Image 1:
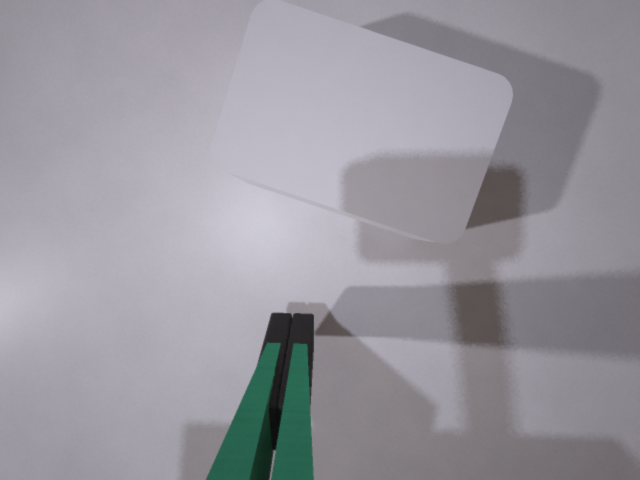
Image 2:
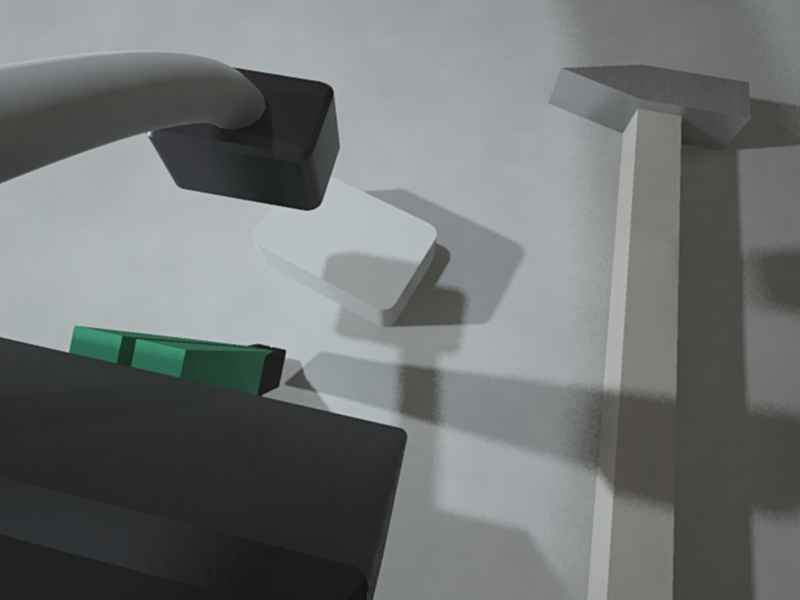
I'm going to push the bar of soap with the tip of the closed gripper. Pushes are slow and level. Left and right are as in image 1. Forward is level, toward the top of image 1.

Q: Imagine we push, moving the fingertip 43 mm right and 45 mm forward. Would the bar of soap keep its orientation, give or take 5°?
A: No.
